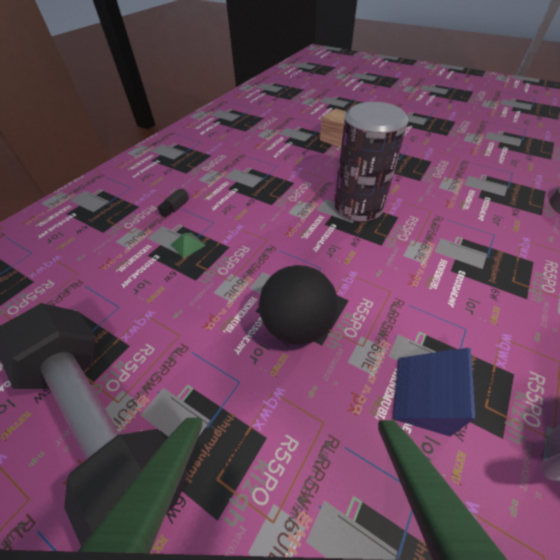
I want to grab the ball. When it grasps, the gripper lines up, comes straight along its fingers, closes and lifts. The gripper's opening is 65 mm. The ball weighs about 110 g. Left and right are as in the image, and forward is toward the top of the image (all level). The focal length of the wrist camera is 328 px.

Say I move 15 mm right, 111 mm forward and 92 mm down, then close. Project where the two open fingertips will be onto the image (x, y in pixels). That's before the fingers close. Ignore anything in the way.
[264, 313] and [345, 313]

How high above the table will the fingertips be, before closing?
56 mm

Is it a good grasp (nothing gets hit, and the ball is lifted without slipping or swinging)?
No.

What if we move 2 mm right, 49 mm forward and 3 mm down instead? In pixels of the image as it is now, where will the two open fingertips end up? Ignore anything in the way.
[224, 317] and [362, 318]

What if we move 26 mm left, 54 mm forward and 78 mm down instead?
[199, 374] and [297, 375]
